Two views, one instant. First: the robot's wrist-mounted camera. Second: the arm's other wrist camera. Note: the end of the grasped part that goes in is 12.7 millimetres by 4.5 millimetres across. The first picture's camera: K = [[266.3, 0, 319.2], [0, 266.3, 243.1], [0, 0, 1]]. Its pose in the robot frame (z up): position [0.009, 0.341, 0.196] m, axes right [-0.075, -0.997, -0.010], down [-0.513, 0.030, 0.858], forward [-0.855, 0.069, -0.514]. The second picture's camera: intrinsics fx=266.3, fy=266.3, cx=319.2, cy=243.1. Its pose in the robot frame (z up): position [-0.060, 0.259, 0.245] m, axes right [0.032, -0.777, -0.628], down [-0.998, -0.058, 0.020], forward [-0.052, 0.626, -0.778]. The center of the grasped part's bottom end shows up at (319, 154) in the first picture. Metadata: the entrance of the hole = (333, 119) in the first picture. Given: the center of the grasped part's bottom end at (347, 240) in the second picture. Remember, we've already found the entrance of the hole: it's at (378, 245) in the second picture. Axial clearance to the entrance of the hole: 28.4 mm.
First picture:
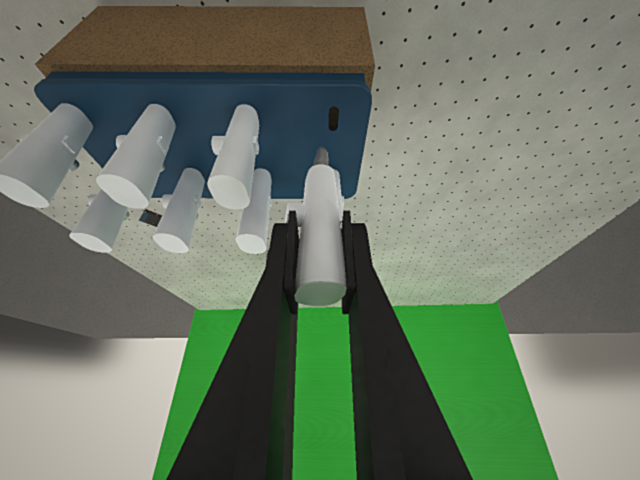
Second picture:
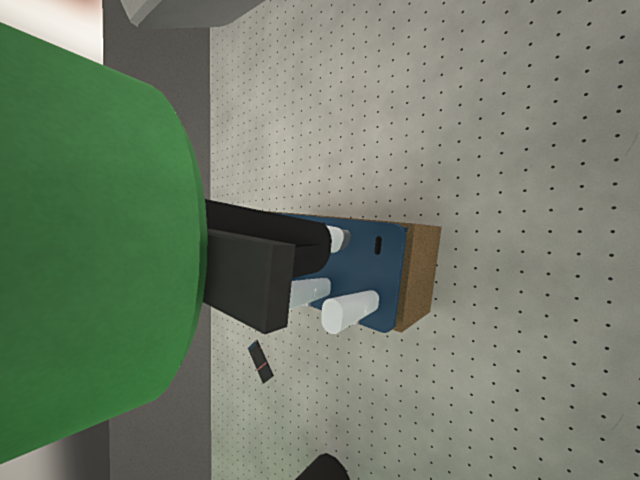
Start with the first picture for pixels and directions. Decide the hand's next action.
Turn the grasped part 15° counterclockwise, as seen from its rear end. Shift the grasped part 6.2 mm right and 3.3 mm away from the camera. Then slide it straight in.
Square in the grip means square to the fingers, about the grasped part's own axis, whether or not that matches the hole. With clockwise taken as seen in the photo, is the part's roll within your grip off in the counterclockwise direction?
No
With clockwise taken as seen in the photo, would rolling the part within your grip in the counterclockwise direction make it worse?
No
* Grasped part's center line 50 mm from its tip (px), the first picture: (319, 261)
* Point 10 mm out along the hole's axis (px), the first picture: (333, 132)
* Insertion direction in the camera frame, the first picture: [0.01, -0.86, 0.51]
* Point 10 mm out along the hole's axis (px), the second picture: (371, 245)
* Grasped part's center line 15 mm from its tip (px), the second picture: (333, 239)
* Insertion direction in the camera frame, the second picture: [0.63, -0.02, 0.78]
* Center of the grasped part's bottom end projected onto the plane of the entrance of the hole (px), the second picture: (370, 239)
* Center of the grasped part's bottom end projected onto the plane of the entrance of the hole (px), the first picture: (320, 112)
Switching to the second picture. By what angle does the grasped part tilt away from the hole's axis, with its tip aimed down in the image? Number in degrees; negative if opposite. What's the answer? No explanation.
1
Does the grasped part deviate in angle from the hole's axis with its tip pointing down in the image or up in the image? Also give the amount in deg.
Down, 1°
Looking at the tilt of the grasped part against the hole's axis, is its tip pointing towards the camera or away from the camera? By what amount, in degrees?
Away, 1°
